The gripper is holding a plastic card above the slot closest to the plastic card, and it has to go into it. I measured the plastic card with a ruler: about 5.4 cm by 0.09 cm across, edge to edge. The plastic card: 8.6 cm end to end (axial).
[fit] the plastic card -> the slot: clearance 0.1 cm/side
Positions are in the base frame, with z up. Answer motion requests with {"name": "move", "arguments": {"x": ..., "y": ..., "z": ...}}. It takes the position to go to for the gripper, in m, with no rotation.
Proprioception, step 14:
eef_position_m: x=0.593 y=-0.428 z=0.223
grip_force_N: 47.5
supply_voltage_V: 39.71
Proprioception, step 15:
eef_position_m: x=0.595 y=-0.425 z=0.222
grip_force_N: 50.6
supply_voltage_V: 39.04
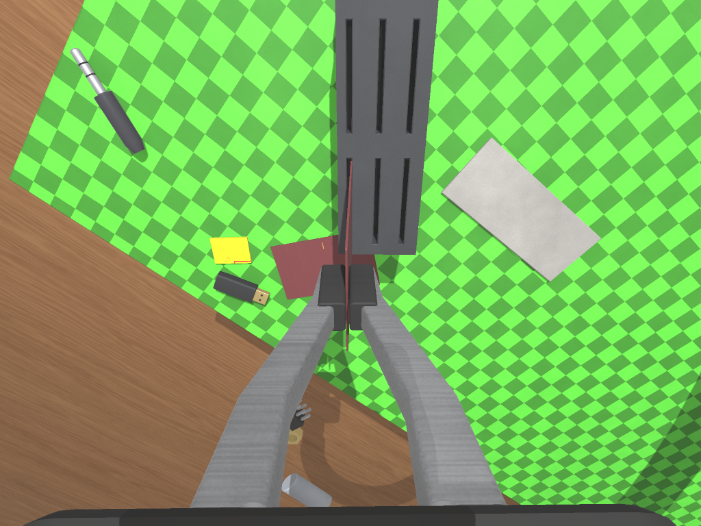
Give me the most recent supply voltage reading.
39.04 V
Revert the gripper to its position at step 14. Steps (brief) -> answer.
Now at x=0.595 y=-0.425 z=0.222
Move by x=-0.002 y=-0.003 z=0.001
x: 0.595 - 0.002 = 0.593
y: -0.425 - 0.003 = -0.428
z: 0.222 + 0.001 = 0.223
=> {"name": "move", "arguments": {"x": 0.593, "y": -0.428, "z": 0.223}}
